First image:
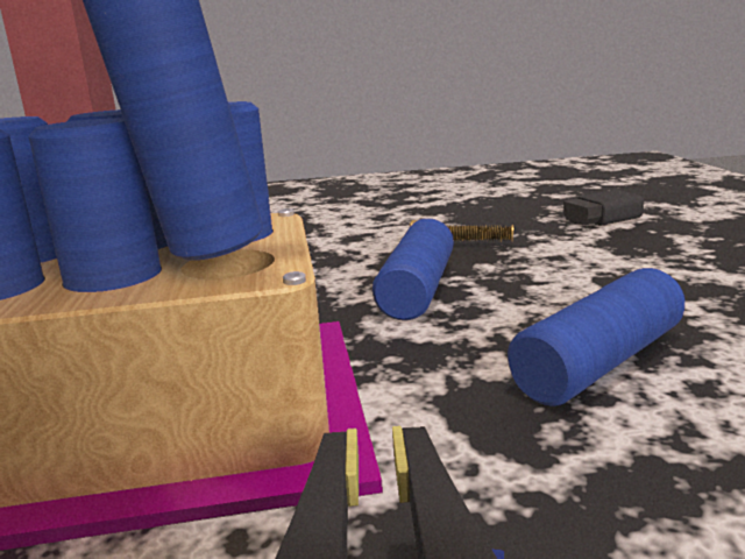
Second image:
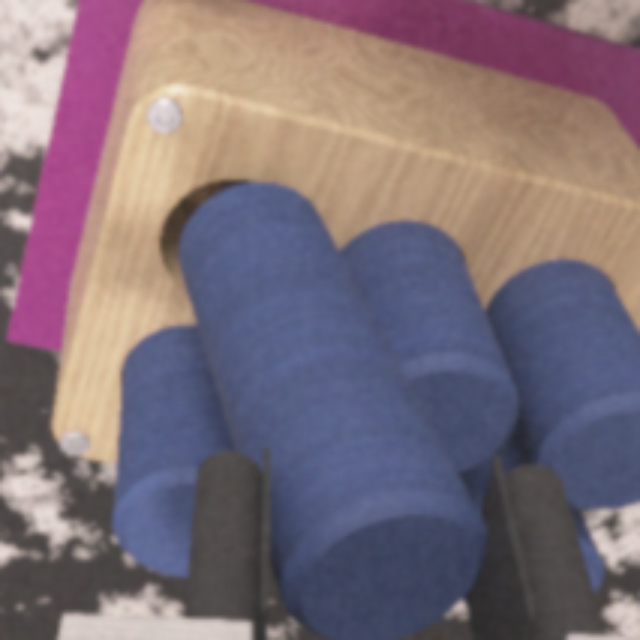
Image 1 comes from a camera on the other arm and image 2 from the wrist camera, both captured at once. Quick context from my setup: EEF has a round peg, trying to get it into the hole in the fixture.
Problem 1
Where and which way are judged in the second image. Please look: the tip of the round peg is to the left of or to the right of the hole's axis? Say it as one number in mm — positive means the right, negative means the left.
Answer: 3
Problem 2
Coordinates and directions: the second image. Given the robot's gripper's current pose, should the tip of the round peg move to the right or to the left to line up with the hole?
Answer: Left
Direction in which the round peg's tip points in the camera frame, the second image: [-0.21, -0.59, 0.78]
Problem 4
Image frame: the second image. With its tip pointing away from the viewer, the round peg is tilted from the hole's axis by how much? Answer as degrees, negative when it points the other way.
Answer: -1
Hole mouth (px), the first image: [228, 263]
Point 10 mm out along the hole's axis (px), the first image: [223, 230]
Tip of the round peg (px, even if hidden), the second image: [250, 243]
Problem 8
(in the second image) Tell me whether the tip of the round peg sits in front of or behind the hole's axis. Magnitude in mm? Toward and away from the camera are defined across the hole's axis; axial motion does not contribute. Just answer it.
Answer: In front, 4 mm
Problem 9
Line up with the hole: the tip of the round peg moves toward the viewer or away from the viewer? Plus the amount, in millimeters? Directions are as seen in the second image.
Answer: Away, 4 mm
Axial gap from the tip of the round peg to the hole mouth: 8 mm
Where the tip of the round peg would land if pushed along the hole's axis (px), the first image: [222, 269]
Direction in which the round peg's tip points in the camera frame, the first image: [0.20, 0.90, 0.39]
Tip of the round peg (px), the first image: [219, 243]
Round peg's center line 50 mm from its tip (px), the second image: [325, 424]
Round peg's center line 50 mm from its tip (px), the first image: [160, 59]
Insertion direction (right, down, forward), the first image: [0.06, 0.94, 0.34]
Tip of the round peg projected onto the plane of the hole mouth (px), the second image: [248, 222]
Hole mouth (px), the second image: [233, 244]
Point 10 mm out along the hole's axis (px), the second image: [235, 273]
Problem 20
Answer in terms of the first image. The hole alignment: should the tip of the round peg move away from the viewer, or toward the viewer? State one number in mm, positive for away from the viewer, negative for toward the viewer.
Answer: 5
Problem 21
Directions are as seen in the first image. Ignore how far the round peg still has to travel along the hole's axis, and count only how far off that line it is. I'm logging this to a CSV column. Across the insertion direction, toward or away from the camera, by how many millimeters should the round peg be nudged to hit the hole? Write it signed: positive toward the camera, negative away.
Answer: -5
